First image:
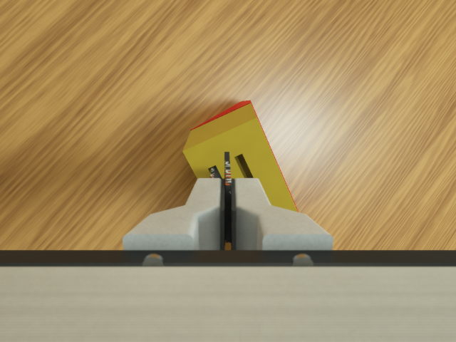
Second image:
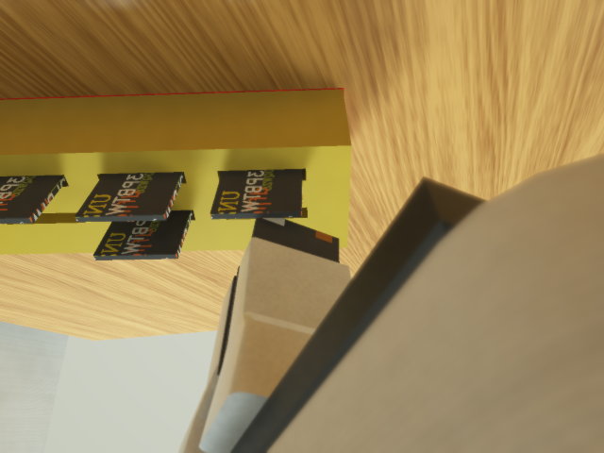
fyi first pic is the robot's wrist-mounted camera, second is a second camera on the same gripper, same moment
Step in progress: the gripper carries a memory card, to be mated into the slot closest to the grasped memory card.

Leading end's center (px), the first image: [226, 177]
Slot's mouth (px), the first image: [249, 178]
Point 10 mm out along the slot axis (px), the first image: [250, 186]
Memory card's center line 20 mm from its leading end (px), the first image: [227, 198]
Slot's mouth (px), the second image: [266, 213]
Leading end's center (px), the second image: [298, 226]
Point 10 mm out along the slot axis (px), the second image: [263, 234]
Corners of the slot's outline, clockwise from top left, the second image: [224, 209], [307, 207], [307, 217], [226, 219]
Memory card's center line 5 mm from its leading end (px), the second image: [297, 238]
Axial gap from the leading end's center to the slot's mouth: 15 mm
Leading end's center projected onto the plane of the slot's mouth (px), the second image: [299, 194]
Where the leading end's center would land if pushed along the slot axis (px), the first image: [226, 165]
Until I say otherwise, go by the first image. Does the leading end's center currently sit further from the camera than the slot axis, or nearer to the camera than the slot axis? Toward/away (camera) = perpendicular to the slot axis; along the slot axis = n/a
Nearer
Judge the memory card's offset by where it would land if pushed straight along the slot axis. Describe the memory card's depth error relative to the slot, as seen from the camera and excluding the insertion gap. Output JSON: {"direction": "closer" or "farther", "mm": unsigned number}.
{"direction": "closer", "mm": 8}
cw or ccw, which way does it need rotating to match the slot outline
ccw
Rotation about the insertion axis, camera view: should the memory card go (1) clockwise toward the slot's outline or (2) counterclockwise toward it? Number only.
2
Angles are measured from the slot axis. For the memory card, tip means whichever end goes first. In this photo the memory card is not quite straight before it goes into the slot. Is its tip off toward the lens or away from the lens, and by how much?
Toward the lens, 3°
